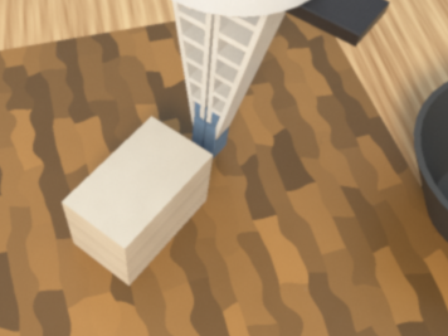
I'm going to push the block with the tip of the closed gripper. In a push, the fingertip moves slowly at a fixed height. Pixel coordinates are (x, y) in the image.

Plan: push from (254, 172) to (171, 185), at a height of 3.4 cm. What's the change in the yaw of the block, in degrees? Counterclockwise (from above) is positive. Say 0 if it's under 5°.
15
